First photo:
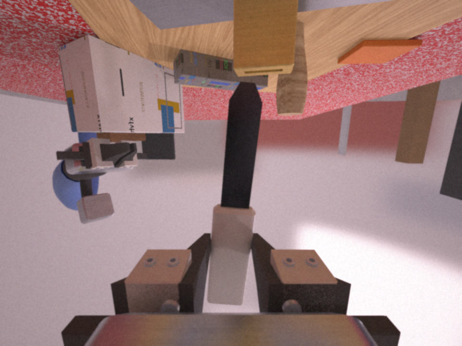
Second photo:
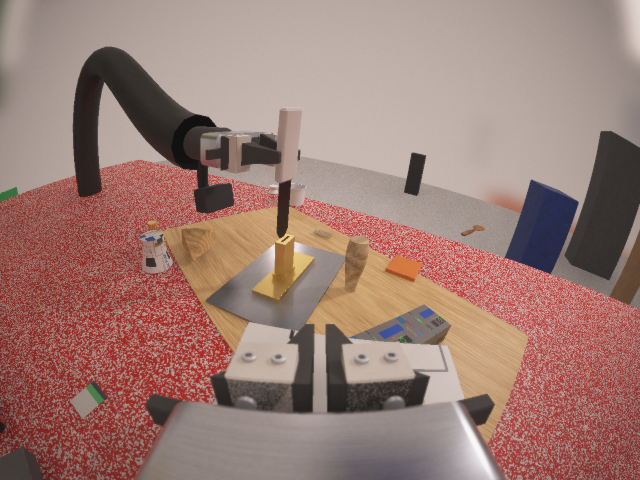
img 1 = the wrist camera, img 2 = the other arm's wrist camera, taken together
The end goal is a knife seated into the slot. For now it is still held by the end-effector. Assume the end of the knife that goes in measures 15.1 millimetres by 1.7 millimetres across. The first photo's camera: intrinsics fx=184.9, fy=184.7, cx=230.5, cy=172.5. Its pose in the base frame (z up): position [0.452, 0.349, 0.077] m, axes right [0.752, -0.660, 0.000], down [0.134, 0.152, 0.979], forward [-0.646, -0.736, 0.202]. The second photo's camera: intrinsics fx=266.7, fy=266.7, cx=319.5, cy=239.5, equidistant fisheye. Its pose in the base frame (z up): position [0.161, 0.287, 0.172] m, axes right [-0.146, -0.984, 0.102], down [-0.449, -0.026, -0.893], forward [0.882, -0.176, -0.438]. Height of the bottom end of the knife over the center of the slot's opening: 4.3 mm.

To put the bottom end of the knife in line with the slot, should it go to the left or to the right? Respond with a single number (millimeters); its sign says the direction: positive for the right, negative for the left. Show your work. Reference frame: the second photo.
Tip at (281, 237), slot at (285, 238)
Gap along the axis ≈ 4.3 mm
Pushed straight in, it lands at (281, 241)
Its miss has a component of 3.6 px to the left
Scale that way ≈ 0.98 px/mm
Offset = 3.6 / 0.98 = 3.7 mm
Final answer: 3.7
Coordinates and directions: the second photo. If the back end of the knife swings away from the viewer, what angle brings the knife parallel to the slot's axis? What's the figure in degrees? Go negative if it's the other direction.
7
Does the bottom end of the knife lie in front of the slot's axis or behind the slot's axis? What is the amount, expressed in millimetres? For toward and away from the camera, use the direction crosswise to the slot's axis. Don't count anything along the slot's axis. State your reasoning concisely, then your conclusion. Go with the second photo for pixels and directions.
The second photo: tip at (281, 237), slot at (285, 238)
The first photo: tip at (247, 82), slot at (263, 71)
Let g be the gap along the axis, d the offset away from the second photo's camera, and s the offset to the right in the second photo
s ≈ -3.7 mm
In the second photo it looks 1.4 mm out along the axis: 0.9 g + 0.44 d = 1.4
In the first photo it looks -6.5 mm across the axis (right is positive): 0.87 d + 0.49 s = -6.5
Solving: g = 4.2 mm, d = -5.4 mm
Final answer: in front, 5.4 mm
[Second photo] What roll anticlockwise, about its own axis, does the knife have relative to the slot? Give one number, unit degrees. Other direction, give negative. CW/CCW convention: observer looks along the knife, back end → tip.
-12
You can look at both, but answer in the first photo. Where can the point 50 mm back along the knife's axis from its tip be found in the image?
(236, 188)
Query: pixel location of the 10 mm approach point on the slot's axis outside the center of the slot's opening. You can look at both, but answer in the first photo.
(262, 96)
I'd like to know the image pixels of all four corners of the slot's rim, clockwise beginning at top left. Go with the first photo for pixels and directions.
(244, 71), (282, 68), (282, 71), (244, 73)
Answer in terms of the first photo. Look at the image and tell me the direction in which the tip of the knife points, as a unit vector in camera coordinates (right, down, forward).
[0.09, -0.96, -0.28]
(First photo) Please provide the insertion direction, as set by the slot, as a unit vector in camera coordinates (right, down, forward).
[0.00, -0.98, -0.20]
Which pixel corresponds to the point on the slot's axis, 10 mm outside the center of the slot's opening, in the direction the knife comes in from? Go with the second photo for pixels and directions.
(285, 230)
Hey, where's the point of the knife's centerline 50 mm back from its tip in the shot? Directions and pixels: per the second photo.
(284, 190)
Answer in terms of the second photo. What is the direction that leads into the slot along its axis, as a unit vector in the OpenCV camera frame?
[-0.10, 0.89, 0.44]
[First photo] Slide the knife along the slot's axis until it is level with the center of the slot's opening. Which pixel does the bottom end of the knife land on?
(247, 71)
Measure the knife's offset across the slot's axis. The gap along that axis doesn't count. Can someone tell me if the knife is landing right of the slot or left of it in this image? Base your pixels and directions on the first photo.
It's landing left of it.
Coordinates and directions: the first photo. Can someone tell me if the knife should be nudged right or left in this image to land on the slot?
It should be nudged right.
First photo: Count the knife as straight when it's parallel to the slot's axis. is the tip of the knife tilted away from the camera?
no
